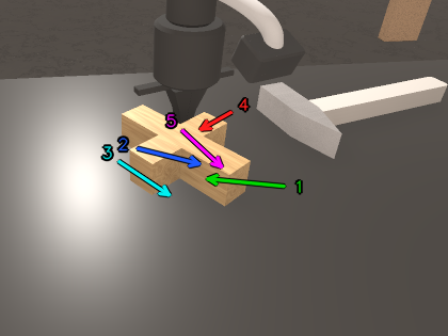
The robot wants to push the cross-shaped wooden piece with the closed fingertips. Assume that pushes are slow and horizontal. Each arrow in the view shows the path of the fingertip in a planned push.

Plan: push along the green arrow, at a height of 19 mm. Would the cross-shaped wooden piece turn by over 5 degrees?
Yes
